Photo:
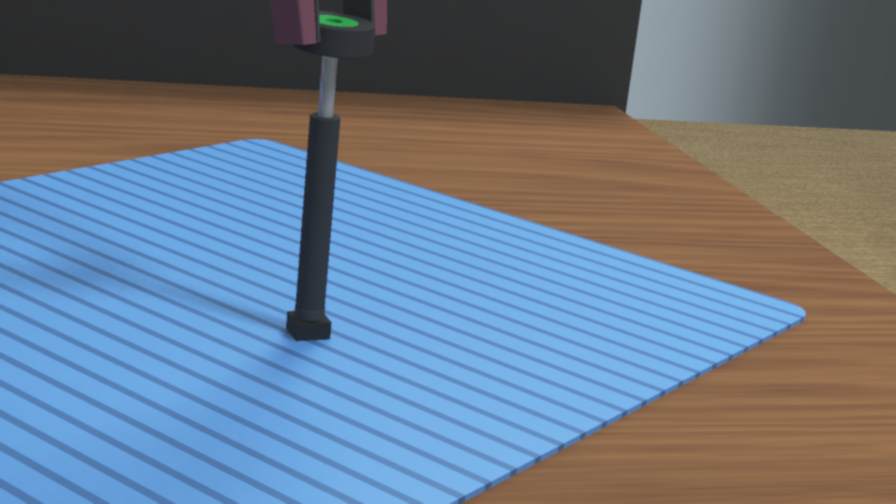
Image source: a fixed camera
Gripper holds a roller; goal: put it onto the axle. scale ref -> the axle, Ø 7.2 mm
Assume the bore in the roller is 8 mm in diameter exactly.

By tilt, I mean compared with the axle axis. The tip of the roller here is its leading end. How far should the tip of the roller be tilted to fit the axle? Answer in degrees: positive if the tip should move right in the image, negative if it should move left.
+2°

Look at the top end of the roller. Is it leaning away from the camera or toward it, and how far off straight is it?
Toward the camera, 2 degrees

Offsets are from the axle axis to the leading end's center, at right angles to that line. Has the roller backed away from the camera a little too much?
No

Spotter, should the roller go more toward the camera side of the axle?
No
